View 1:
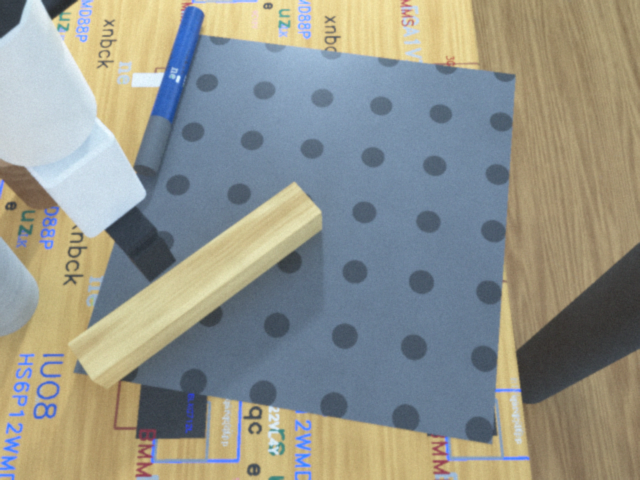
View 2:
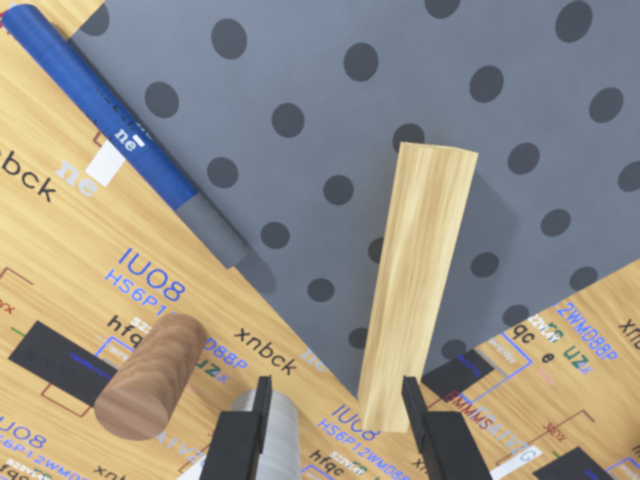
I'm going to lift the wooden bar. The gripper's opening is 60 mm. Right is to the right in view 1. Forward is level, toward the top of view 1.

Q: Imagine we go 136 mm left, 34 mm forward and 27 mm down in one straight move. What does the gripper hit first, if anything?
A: The wooden cylinder
